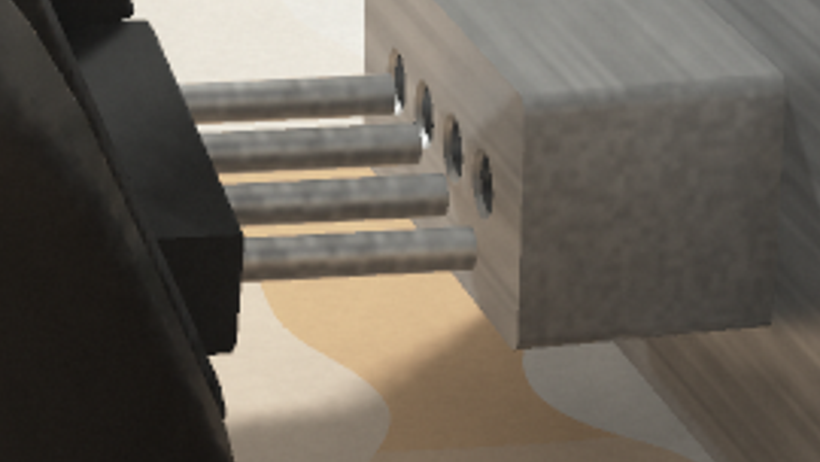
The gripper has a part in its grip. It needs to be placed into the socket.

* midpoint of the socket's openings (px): (438, 131)
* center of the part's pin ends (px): (429, 169)
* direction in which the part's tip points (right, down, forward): [0.99, -0.06, 0.15]
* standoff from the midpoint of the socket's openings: 2.3 mm
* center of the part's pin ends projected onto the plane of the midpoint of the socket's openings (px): (476, 165)
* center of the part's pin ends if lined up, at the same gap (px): (392, 135)
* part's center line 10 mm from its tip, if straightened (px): (221, 187)
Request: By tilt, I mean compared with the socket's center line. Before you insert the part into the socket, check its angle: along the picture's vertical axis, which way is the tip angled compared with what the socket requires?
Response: Down
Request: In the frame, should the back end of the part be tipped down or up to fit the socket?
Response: down
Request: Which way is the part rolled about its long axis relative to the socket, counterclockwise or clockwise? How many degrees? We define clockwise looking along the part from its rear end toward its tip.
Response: clockwise, 8.7°
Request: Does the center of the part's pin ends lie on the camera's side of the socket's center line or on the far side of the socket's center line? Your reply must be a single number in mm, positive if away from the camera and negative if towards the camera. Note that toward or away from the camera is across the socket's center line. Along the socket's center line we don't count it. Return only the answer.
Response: -6.4
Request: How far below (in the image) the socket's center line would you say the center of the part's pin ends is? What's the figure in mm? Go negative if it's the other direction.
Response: +1.7
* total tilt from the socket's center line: 2.1°
